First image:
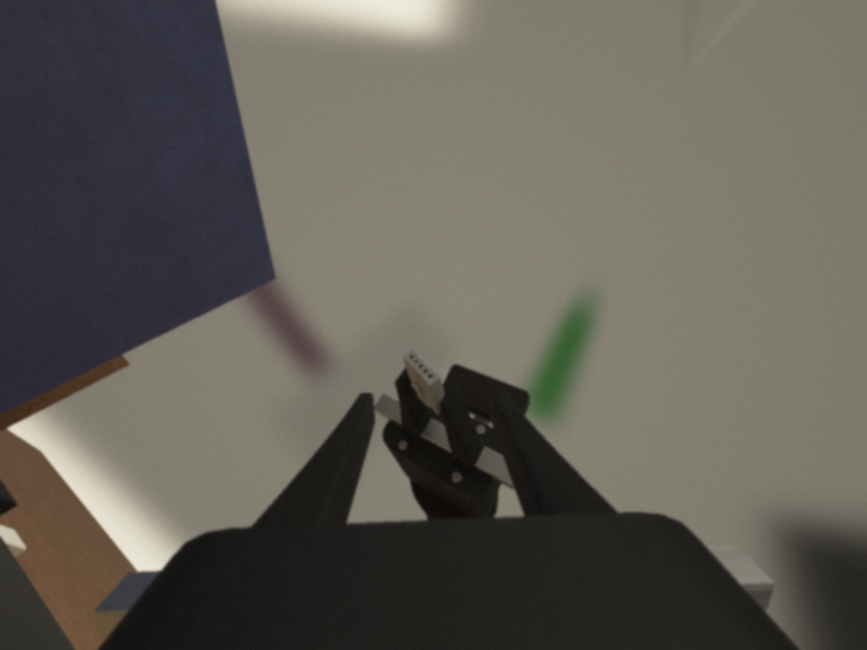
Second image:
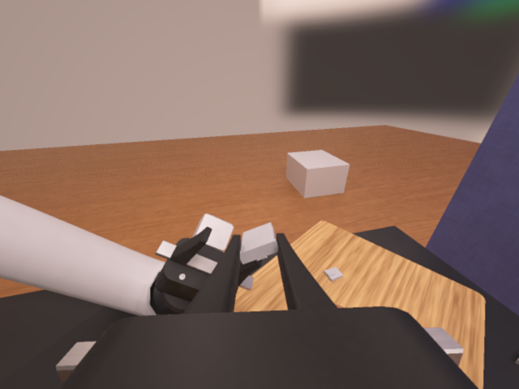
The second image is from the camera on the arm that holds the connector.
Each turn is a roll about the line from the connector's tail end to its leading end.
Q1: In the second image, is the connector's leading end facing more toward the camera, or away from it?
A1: away
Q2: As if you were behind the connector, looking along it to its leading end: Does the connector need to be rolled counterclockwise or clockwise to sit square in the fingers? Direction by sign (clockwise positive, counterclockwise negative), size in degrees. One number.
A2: +19.8
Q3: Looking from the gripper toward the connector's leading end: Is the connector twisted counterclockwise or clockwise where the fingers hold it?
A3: counterclockwise
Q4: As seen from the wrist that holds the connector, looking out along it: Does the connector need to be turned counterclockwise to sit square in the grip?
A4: no
